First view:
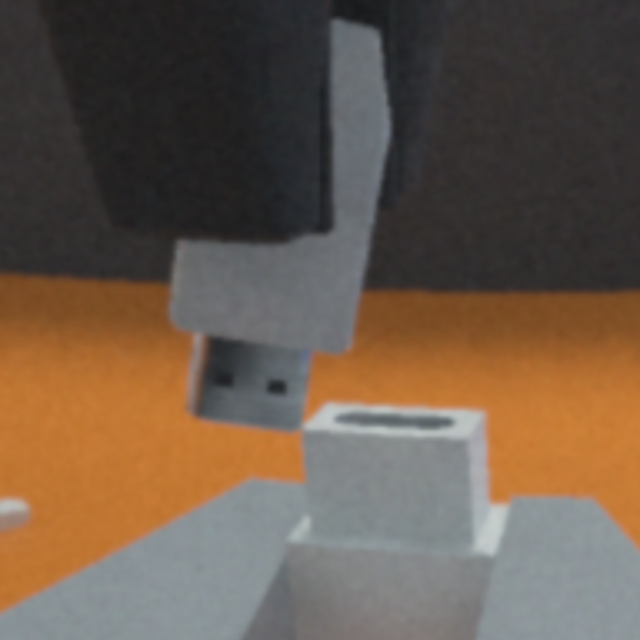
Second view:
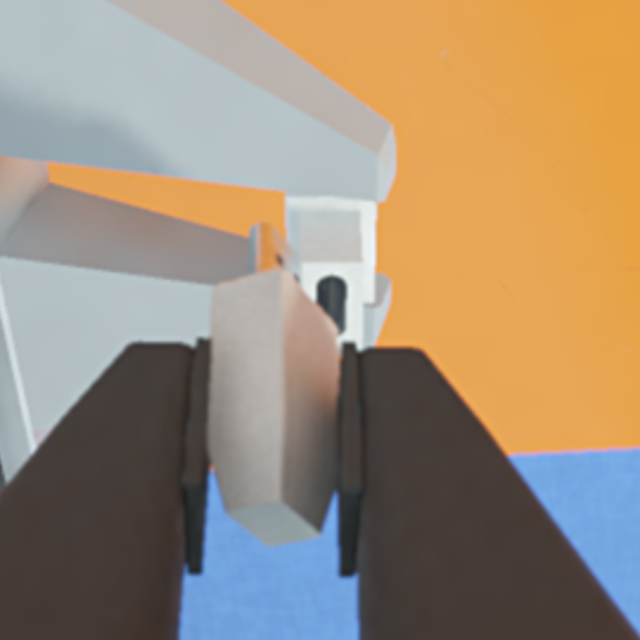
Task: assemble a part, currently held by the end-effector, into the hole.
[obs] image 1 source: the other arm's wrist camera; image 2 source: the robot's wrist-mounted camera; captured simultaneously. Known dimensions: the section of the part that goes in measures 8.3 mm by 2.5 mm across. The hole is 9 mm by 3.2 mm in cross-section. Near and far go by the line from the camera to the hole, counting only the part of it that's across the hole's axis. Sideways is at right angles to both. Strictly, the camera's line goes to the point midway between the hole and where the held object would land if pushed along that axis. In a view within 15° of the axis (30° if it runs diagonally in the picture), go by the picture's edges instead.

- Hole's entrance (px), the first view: [394, 420]
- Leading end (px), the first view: [243, 421]
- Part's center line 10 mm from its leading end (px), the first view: [263, 284]
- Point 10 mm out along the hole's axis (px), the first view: [386, 284]
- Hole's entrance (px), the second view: [331, 306]
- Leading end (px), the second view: [276, 244]
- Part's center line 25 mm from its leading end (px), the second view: [274, 488]
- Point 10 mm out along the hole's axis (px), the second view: [333, 381]
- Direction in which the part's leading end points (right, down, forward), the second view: [-0.01, -0.78, 0.63]
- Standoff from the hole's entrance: 1 mm
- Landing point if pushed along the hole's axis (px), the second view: [276, 237]
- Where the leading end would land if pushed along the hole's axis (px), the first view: [244, 434]
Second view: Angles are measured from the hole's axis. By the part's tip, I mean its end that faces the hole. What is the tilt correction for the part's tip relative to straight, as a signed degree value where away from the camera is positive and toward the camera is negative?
+13°
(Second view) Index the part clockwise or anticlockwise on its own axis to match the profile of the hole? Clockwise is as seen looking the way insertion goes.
Clockwise
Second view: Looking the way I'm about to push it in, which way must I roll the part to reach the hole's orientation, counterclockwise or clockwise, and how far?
Clockwise, 25°.
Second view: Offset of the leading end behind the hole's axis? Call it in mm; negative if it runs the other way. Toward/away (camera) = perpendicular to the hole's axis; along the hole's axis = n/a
-9
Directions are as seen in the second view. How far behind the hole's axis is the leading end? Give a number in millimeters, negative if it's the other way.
-9
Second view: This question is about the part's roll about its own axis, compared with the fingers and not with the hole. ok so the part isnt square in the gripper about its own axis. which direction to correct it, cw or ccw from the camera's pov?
cw
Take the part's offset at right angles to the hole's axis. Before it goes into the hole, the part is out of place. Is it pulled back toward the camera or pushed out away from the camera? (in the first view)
Pulled back
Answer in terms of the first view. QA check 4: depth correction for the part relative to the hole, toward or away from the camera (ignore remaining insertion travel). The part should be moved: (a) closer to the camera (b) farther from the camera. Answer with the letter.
b
